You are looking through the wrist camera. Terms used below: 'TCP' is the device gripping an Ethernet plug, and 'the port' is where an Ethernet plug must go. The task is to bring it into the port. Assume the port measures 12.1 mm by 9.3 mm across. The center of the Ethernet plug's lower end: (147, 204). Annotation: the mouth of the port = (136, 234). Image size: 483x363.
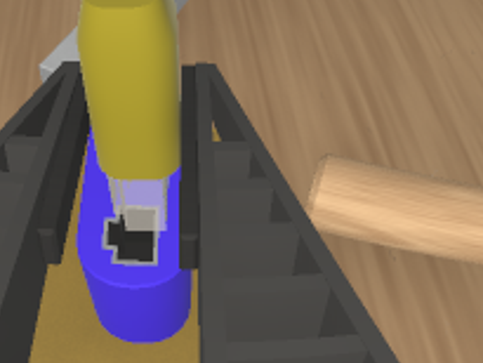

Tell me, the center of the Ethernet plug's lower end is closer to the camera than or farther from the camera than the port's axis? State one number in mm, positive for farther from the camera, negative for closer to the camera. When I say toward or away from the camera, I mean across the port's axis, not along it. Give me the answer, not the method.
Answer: -4.8
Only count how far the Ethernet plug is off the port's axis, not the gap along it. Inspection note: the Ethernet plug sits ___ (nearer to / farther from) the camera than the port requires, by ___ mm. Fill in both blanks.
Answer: Nearer to, 4.8 mm
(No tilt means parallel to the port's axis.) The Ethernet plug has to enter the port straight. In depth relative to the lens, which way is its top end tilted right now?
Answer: Away from the lens
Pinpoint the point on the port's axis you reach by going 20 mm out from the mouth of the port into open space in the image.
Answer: (130, 182)
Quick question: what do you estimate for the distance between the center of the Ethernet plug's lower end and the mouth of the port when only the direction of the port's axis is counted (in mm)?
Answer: 19.9
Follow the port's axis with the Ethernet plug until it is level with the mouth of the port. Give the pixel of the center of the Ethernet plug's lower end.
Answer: (152, 254)
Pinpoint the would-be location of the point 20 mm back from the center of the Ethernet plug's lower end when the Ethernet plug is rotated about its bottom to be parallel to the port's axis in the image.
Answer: (142, 136)
